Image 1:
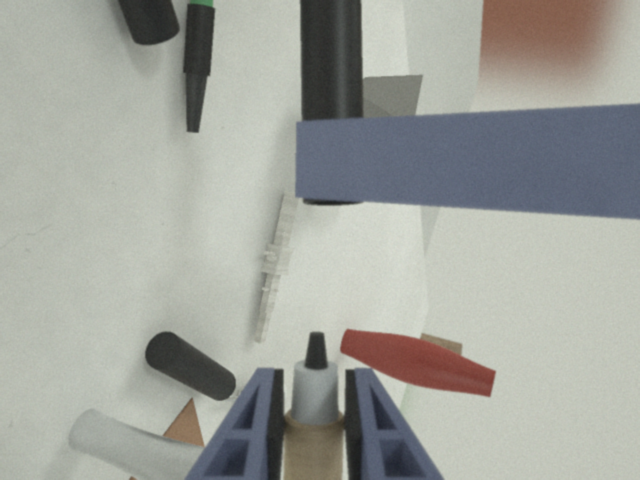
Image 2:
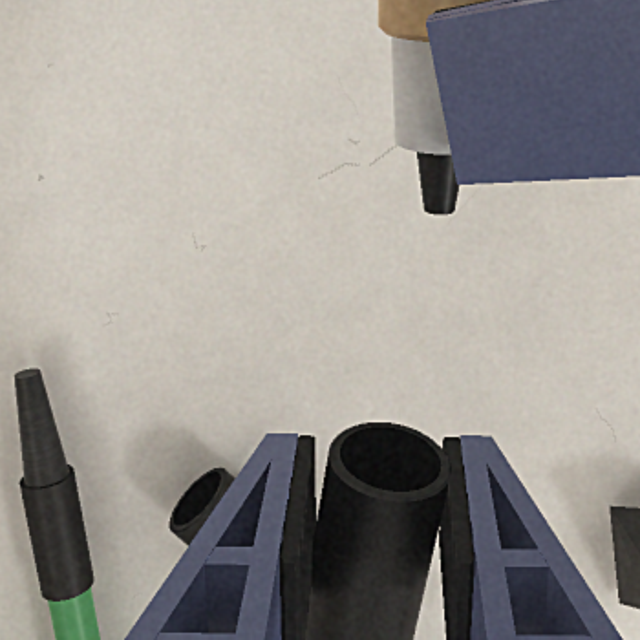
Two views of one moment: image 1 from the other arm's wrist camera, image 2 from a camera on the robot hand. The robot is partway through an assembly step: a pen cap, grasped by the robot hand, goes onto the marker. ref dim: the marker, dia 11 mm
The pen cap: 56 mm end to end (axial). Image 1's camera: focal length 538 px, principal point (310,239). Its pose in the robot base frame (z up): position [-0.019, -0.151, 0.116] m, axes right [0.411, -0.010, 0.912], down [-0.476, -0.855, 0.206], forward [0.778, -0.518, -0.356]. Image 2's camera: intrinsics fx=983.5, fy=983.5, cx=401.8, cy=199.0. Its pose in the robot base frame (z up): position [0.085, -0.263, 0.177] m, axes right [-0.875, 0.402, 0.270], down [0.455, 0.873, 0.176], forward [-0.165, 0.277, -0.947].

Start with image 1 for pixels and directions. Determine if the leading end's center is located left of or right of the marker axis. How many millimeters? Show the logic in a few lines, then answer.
Leading end at (333,202), marker at (317,333)
Gap along the axis ≈ 28.9 mm
Pushed straight on, it lands at (329,328)
Its miss has a component of 12.7 px right
Scale that way ≈ 4.41 px/mm
Offset = 12.7 / 4.41 = 2.9 mm
=> right, 2.9 mm
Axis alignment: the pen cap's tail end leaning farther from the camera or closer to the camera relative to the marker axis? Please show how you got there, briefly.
If it were straight, the pen cap would be seen about 88° from end-on
It's seen about 96° from end-on
Its tail end leans 96 - 88 = 8° farther from the camera, so its leading end points closer to the camera
=> farther
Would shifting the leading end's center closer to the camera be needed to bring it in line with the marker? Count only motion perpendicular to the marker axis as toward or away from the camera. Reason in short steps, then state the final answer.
Image 1: leading end at (333,202), marker at (317,333)
Image 2: leading end at (390,457), marker at (439,209)
Let g be the gap along the axis, d the offset away from image 1's camera, and s the offset to the right in image 1
s ≈ 2.9 mm
In image 1 it looks 29.0 mm out along the axis: 0.96 g + 0.28 d = 29.0
In image 2 it looks -4.5 mm across the axis (right is positive): -1.0 d - 0.04 s = -4.5
Solving: g = 28.9 mm, d = 4.4 mm
=> yes
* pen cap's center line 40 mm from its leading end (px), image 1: (331,28)
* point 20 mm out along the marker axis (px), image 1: (319,244)
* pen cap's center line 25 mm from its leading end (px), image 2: (357,624)
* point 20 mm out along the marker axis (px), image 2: (433,377)
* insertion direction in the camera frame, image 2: [0.02, -0.95, -0.32]
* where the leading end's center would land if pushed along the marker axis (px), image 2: (395,216)
